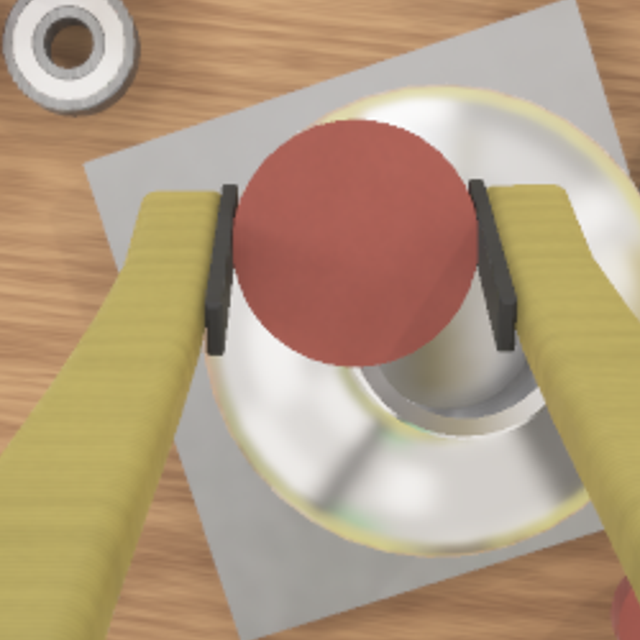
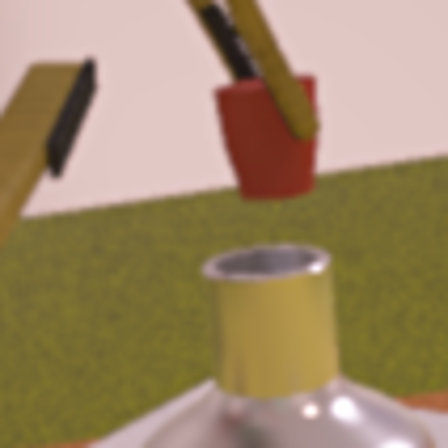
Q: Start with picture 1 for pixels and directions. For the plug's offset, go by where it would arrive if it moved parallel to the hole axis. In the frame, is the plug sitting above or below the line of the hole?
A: Above
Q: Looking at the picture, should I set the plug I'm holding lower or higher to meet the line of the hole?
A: lower
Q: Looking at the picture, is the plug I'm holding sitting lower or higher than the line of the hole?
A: higher
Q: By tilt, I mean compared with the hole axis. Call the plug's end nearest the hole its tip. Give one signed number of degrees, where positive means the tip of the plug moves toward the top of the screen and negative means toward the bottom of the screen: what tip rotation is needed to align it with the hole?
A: -2
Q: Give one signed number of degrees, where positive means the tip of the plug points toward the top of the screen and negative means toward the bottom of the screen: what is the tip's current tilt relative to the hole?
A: 2
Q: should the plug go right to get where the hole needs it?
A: yes
